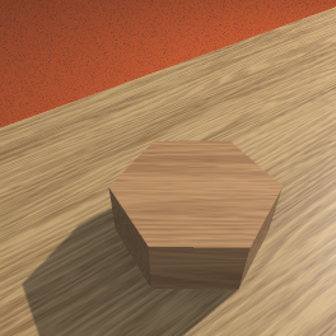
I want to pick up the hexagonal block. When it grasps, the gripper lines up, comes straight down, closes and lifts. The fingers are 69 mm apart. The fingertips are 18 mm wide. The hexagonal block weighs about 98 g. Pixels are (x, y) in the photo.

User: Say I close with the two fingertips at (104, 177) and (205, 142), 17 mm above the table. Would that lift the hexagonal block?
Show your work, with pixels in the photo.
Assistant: Way in: clear.
The fingers overlap it by 17 mm from their tips.
They meet a corner or a slope.
That's too steep for friction to hold.
Answer: No
